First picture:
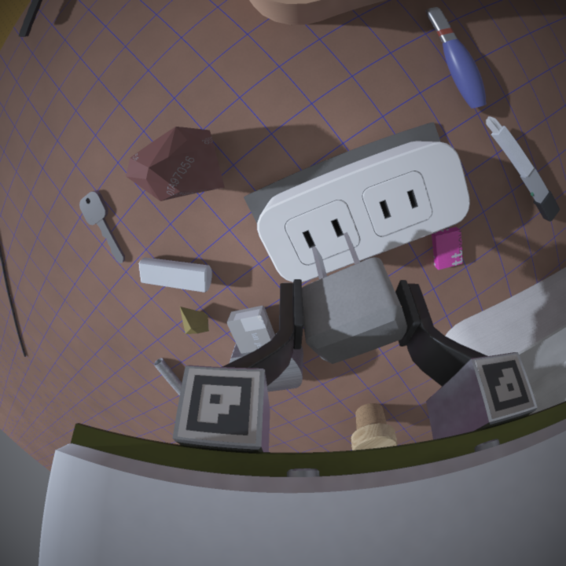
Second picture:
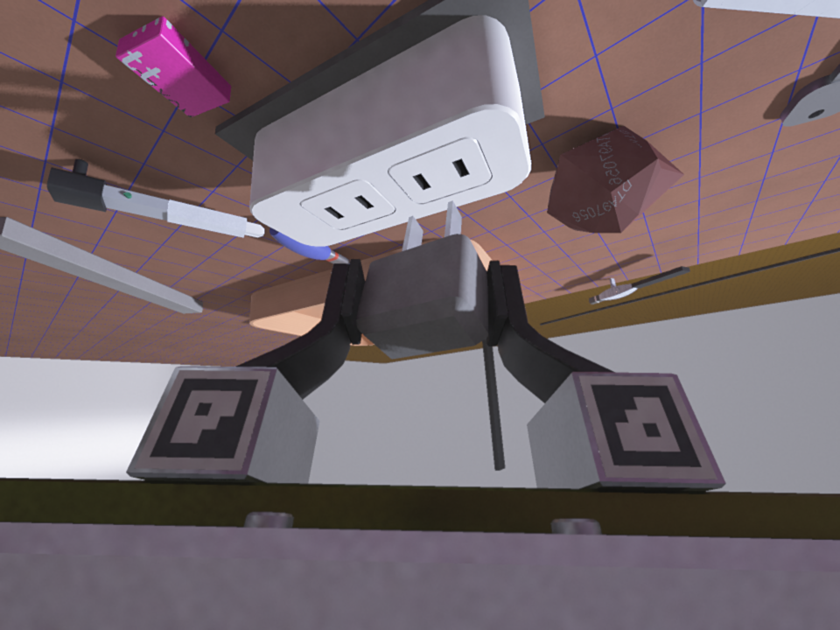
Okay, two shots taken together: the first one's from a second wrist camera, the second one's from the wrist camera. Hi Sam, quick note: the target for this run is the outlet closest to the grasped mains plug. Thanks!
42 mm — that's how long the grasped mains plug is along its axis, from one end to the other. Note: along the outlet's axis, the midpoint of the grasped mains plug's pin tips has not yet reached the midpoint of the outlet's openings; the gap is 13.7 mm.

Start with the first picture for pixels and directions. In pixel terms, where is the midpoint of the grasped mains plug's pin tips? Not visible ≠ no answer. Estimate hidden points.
[332, 244]
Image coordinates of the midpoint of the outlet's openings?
[323, 233]
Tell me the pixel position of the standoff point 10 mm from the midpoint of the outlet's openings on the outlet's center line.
[324, 241]
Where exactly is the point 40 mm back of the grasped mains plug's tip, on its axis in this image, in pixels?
[359, 337]
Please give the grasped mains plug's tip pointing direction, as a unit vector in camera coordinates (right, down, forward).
[-0.07, -0.73, 0.67]
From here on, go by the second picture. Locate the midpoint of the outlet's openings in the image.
[441, 175]
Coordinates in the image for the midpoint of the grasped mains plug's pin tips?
[435, 216]
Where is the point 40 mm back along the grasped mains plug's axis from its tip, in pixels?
[420, 332]
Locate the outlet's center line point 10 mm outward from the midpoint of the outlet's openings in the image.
[443, 204]
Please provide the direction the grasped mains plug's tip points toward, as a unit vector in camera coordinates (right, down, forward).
[0.11, -0.82, 0.56]
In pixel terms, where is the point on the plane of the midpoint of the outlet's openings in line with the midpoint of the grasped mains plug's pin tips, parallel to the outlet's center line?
[432, 176]
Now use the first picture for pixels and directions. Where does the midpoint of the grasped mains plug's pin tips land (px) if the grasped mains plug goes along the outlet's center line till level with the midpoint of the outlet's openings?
[329, 233]
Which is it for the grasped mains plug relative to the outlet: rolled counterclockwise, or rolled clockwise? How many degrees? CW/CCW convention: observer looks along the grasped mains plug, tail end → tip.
counterclockwise, 4°
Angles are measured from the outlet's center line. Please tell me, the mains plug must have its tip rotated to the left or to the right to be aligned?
To the right.
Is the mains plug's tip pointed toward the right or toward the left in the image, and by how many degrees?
Toward the left, 4°
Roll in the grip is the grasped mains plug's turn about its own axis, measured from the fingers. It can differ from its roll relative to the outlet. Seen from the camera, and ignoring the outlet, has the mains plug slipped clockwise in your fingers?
No
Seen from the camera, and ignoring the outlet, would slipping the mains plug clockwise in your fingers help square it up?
Yes
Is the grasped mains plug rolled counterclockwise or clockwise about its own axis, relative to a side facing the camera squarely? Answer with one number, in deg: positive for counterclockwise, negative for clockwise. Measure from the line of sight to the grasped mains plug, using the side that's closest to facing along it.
9
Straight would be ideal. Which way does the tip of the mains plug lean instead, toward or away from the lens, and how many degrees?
Toward the lens, 22°
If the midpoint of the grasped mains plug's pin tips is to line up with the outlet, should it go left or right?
left
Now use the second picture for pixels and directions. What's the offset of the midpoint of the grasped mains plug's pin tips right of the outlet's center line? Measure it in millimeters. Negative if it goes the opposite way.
-2.7
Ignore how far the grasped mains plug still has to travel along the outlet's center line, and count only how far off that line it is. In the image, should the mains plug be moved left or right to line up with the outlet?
Right
